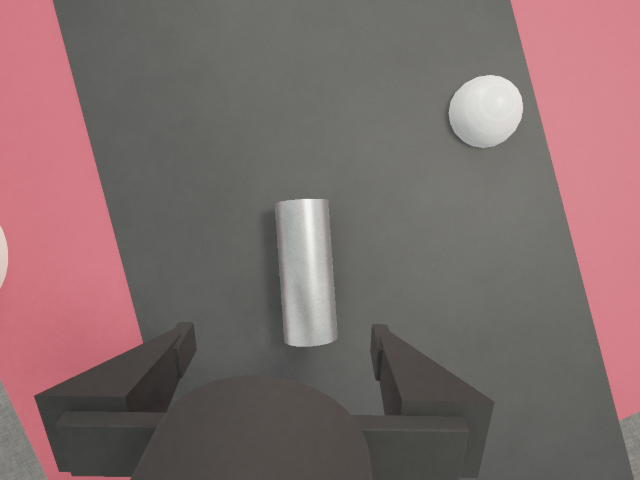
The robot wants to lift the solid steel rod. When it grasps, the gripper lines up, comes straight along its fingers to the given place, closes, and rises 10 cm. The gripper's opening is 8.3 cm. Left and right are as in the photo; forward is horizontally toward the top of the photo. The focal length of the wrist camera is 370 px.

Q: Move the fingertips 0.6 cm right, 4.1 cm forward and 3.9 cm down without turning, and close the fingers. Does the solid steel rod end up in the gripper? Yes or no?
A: No

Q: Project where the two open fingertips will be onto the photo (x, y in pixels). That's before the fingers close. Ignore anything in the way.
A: [229, 248] and [372, 249]

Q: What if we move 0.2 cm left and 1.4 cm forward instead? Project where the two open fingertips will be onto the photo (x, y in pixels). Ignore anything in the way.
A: [191, 306] and [366, 308]

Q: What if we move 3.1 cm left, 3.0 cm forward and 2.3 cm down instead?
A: [153, 268] and [307, 270]

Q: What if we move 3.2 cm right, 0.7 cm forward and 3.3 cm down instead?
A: [272, 308] and [420, 310]

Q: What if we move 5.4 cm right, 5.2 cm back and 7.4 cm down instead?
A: [313, 383] and [436, 385]

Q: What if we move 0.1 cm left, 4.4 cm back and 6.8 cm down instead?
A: [229, 375] and [355, 377]

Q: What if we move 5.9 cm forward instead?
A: [195, 212] and [370, 214]

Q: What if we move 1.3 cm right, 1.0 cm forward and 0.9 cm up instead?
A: [217, 319] and [402, 321]

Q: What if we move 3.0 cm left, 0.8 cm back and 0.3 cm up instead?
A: [129, 355] and [307, 357]
